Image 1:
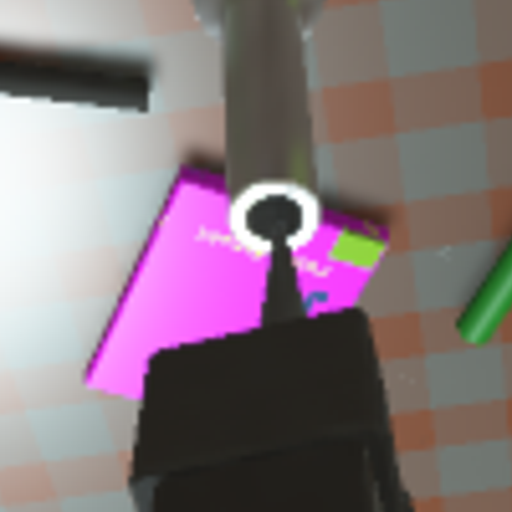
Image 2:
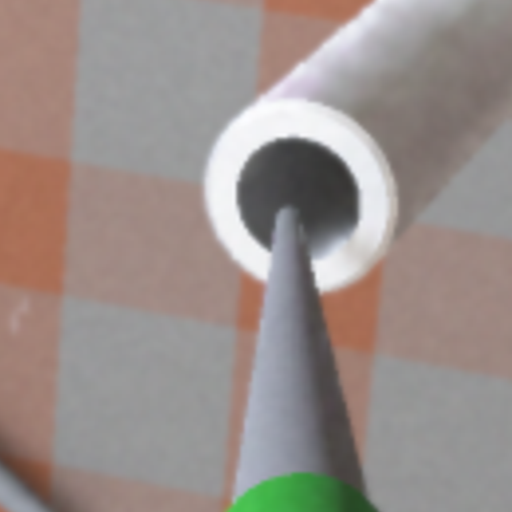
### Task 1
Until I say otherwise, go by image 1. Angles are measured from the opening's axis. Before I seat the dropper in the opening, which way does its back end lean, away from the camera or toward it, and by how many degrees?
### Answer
Toward the camera, by 18 degrees.
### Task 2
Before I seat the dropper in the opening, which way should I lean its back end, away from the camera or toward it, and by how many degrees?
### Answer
Away from the camera, by 18 degrees.
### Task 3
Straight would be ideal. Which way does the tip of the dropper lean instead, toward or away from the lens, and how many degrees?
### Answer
Away from the lens, 18°
